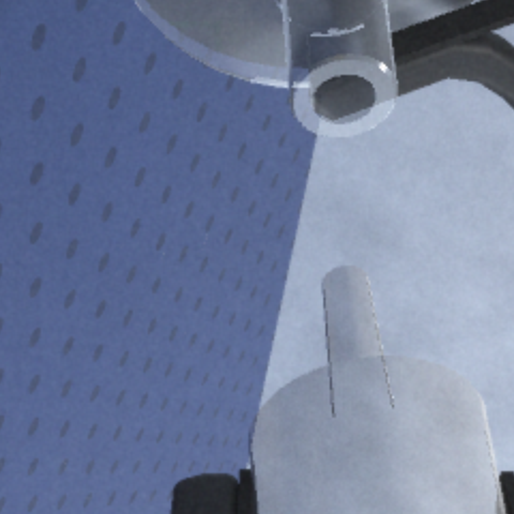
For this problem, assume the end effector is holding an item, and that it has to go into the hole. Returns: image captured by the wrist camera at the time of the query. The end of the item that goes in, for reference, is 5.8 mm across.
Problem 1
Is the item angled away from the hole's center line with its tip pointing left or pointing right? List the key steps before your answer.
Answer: Tip at (345, 281)
20 mm back along its center line: (367, 443)
If it were straight, that would be at (361, 452)
The difference has a component of 7.2 px right
At about 10.94 px/mm, that's 7.2 / 10.94 = 0.7 mm
Its back end leans asin(0.7 / 20) = 2° that way, so its tip points left
Final answer: Left

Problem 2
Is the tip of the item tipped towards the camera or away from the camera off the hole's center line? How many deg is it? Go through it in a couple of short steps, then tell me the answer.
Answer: If it were straight, the item would be seen about 51° from end-on
It's seen about 47° from end-on
Its back end leans 51 - 47 = 4° towards the camera, so its tip points away from the camera
Final answer: 4° away

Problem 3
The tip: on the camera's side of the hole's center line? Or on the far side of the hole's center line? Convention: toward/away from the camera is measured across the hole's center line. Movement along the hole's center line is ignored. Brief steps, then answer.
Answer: Tip at (345, 281), hole at (343, 99)
Gap along the axis ≈ 27.5 mm
Pushed straight in, it lands at (326, 80)
Its miss has a component of 21.9 px towards the camera
Scale that way ≈ 7.04 px/mm
Offset = 21.9 / 7.04 = 3.1 mm
Final answer: Camera's side
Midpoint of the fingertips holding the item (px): (374, 488)
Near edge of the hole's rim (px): (341, 75)
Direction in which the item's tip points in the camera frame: [-0.05, -0.86, 0.51]
